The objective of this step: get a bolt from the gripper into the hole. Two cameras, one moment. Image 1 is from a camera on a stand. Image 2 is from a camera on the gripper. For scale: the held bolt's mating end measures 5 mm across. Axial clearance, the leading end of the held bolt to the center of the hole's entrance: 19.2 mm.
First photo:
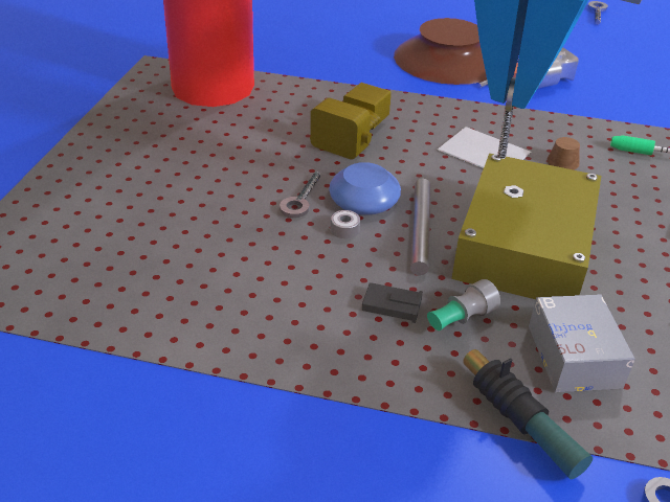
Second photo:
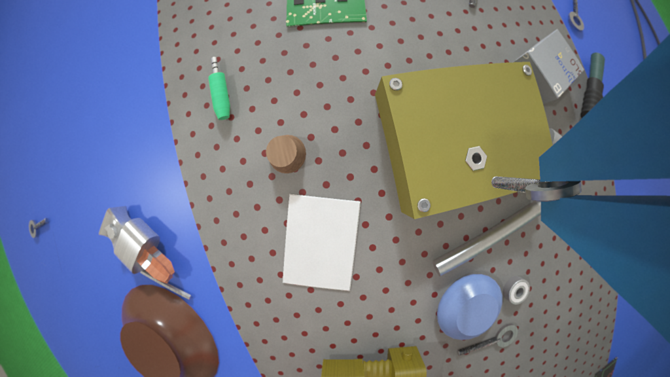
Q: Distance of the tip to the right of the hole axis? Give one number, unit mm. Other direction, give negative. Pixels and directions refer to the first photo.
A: -10.9

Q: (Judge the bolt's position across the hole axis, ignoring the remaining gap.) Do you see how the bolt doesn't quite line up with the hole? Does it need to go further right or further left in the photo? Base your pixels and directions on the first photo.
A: It needs to go further right.

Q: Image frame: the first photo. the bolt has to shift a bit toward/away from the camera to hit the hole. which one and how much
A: toward, 3.7 mm
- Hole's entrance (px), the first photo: [513, 190]
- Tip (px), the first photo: [501, 157]
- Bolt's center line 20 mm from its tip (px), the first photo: [506, 125]
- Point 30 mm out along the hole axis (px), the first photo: [523, 147]
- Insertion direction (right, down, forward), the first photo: [-0.03, 0.77, 0.64]
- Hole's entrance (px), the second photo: [477, 158]
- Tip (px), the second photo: [495, 182]
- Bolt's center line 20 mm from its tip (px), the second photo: [521, 185]
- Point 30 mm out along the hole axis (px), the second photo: [510, 152]
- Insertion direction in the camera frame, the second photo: [0.03, -0.03, 1.00]
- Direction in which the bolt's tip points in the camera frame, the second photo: [0.07, -0.07, 0.99]
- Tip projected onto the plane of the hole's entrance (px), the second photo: [476, 181]
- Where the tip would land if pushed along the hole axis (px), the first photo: [496, 184]

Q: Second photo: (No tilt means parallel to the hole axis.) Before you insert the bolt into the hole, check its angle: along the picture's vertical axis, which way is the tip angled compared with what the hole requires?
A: Up

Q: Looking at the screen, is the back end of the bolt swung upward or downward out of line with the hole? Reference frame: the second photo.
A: downward

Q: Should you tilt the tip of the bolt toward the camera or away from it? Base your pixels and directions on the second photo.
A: toward
